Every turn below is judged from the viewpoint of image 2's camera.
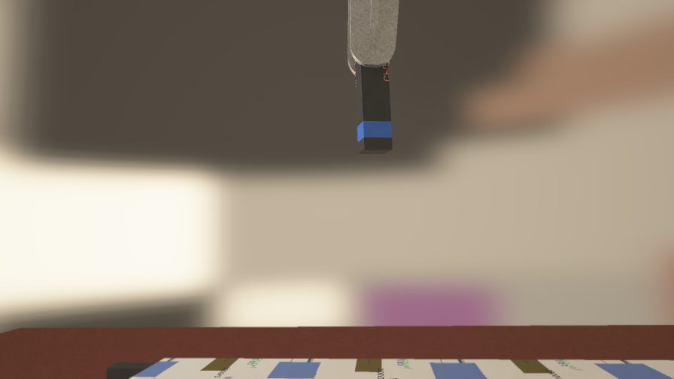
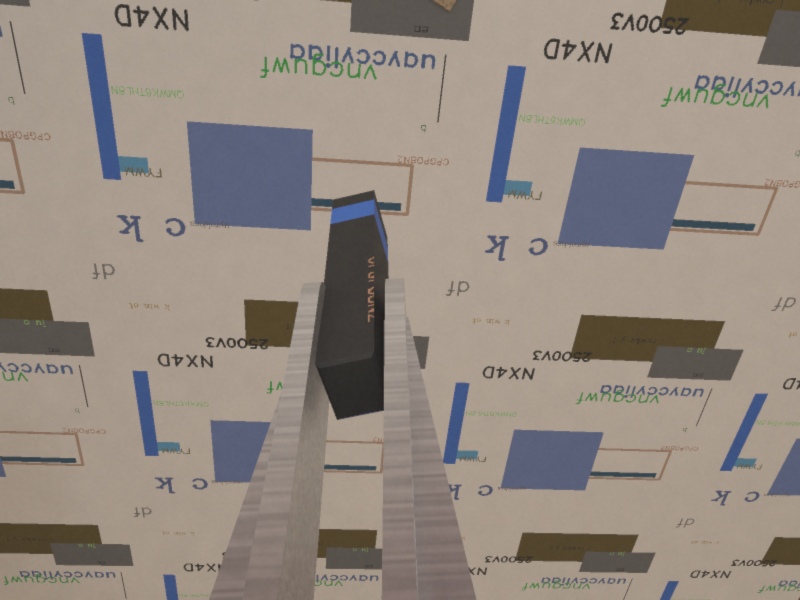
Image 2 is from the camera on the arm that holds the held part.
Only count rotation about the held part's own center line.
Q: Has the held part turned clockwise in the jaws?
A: No
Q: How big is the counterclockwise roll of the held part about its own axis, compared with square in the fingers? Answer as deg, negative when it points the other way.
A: 10
